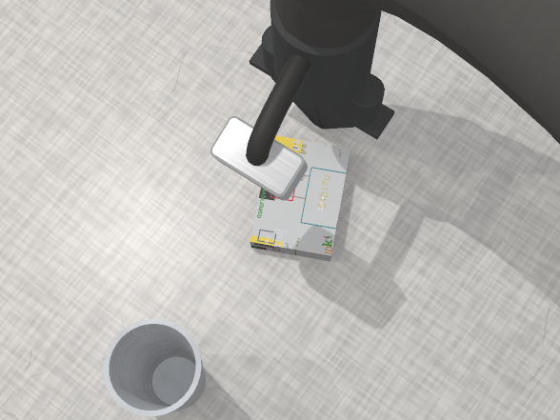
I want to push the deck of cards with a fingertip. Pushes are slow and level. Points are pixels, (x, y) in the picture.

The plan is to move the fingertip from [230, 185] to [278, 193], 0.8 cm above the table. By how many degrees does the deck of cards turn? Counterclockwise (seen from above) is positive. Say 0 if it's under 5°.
0
